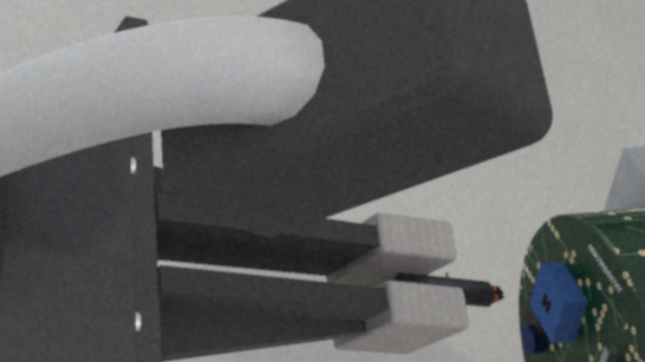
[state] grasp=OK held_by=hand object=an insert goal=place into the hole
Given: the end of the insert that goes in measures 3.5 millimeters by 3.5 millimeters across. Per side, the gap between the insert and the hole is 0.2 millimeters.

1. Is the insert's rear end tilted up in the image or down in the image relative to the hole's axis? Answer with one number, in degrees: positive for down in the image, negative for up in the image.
-8
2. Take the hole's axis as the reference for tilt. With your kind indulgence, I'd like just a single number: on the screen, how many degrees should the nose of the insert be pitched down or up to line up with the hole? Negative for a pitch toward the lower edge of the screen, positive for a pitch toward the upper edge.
+8°
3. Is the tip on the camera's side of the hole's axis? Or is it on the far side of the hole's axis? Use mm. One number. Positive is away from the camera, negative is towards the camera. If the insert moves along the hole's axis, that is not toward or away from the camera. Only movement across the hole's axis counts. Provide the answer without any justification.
1.0
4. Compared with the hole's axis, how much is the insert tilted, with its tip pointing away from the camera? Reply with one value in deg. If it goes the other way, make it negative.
19
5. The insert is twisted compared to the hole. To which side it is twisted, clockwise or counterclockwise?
Clockwise
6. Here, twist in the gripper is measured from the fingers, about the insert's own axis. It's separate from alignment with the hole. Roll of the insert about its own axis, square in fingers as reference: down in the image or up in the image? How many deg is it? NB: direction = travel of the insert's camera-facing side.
Hard to tell from this view: somewhere between 19° up and 20° down. A closer look or another angle would help.
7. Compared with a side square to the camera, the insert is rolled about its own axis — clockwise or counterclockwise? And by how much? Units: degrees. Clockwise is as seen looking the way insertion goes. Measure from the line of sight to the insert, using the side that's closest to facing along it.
Can't tell exactly from this view: probably between 6° counterclockwise and 45° counterclockwise. A closer look or another angle would help.
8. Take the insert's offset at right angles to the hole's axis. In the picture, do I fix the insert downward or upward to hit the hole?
Fix it downward in the picture.
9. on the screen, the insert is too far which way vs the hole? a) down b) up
b
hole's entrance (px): (546, 303)
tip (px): (502, 295)
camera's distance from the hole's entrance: 27.4 cm
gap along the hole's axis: 10.7 mm
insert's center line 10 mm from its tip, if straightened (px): (463, 299)
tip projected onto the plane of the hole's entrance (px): (542, 292)
